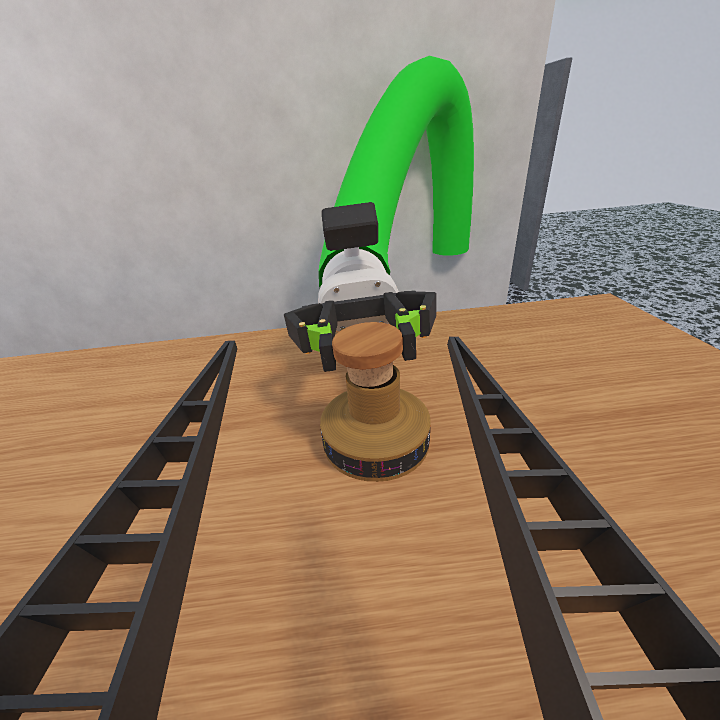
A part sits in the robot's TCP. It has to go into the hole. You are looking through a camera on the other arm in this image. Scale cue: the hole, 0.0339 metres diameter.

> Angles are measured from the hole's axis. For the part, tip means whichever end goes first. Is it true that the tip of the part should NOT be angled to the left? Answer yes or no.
no

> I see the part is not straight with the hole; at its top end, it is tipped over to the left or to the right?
It is tipped to the left.

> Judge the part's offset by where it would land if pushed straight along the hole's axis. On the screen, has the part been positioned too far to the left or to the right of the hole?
It has been positioned too far to the left.

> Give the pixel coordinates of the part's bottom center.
[370, 373]

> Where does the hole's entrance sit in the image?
[372, 374]

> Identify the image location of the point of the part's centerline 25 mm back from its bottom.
[367, 342]

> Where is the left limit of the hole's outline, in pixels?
[348, 375]

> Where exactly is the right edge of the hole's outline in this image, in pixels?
[397, 373]

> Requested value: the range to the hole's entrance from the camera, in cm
26.0 cm

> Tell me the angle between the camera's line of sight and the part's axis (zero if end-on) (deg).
57°

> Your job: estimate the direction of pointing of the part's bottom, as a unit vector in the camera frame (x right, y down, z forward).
[0.12, 0.84, 0.52]

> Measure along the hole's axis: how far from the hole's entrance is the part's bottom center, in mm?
1.0 mm
